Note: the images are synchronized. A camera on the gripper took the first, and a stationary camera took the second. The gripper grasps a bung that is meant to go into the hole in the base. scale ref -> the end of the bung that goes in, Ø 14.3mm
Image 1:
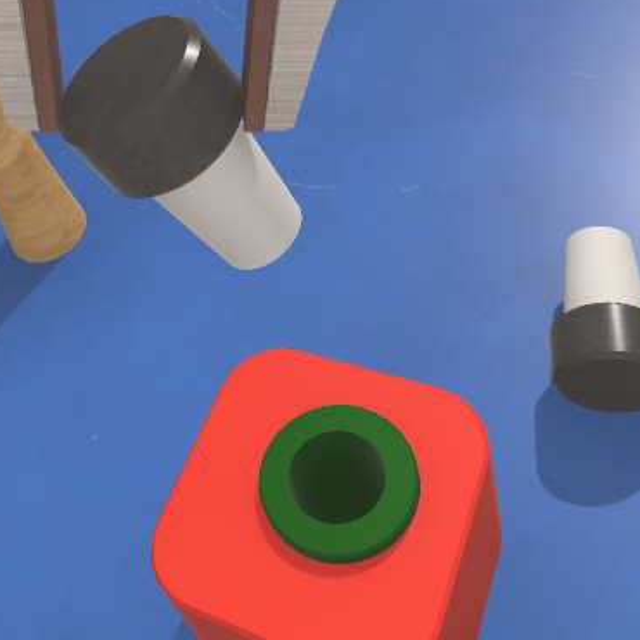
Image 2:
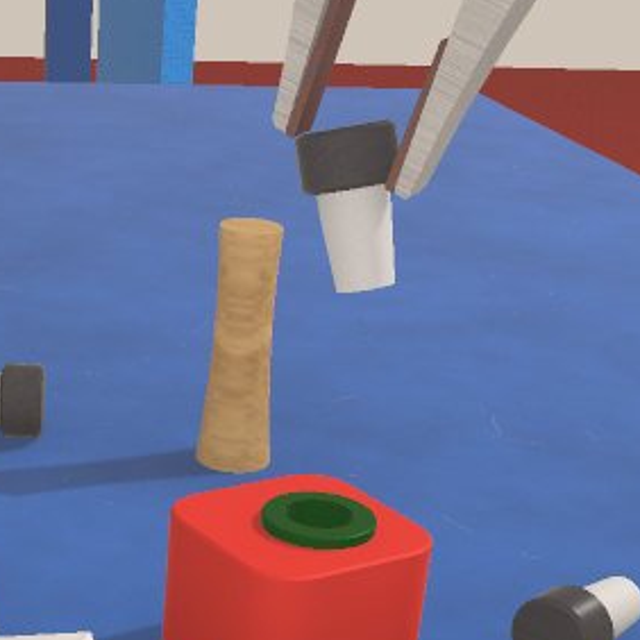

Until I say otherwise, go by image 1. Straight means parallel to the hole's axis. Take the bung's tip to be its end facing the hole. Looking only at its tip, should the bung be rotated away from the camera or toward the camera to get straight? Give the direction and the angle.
Away from the camera, 7°

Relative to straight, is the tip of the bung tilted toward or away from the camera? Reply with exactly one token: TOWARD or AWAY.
TOWARD

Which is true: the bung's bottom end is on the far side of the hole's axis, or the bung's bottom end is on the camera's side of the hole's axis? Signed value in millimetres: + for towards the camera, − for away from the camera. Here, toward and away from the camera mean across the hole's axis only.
-11.7
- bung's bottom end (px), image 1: [261, 231]
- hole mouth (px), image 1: [336, 475]
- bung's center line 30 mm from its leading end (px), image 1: [127, 79]
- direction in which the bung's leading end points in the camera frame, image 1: [0.56, 0.64, 0.53]
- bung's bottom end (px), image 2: [365, 287]
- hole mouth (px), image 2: [319, 513]
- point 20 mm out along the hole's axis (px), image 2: [329, 423]
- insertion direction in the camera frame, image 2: [-0.07, 0.86, 0.51]
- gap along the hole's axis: 45.4 mm
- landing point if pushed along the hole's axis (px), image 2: [341, 495]
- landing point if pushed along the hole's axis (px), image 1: [324, 406]
